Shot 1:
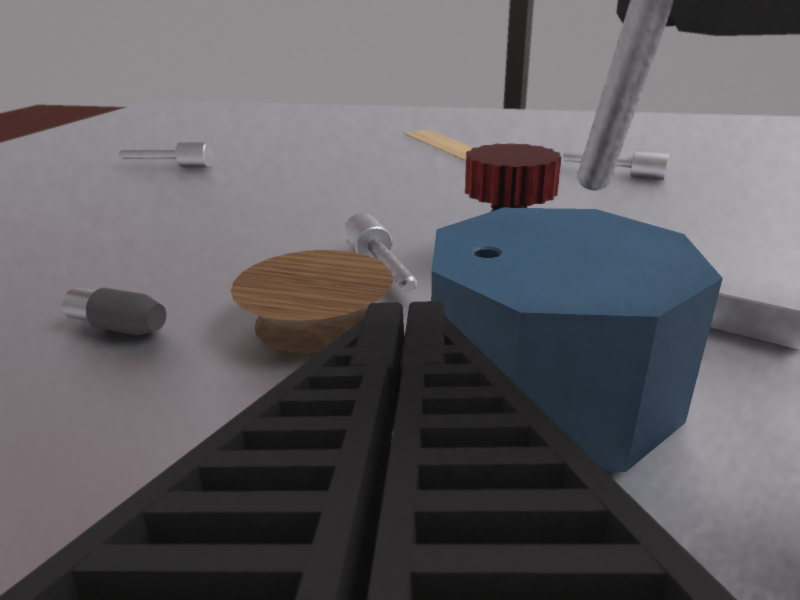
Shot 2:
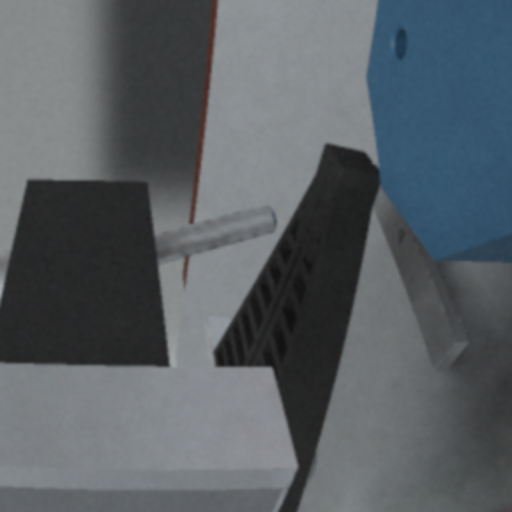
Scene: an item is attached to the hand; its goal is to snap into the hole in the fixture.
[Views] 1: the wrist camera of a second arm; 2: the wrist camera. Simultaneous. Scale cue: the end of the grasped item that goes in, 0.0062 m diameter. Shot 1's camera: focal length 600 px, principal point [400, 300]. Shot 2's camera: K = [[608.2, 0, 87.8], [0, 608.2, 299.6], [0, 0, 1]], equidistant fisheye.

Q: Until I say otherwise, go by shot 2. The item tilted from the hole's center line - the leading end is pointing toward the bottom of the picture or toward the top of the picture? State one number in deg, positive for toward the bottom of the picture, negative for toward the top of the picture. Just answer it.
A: -16
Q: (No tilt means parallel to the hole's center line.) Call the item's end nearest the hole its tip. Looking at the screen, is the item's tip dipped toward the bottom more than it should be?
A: No
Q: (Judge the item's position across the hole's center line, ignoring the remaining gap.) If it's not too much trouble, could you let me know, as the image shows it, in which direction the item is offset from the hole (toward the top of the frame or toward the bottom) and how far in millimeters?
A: Toward the bottom of the frame, 39.3 mm
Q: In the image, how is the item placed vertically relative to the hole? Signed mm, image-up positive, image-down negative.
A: -39.3 mm
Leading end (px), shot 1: [591, 184]
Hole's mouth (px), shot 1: [486, 251]
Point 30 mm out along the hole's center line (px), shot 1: [492, 138]
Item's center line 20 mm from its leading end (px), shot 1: [625, 82]
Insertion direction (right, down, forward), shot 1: [0.02, 0.89, 0.46]
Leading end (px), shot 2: [273, 217]
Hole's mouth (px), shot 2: [398, 44]
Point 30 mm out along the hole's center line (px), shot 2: [271, 29]
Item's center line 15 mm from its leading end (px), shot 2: [206, 235]
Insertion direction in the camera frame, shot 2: [1.00, 0.00, -0.02]
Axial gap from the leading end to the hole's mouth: 29.4 mm
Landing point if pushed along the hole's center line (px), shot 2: [397, 221]
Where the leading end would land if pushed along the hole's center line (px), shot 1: [573, 318]
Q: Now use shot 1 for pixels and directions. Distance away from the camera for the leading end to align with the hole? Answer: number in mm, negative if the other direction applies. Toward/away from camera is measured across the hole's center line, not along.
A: 33.1
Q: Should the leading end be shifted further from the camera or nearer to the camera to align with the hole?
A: Further
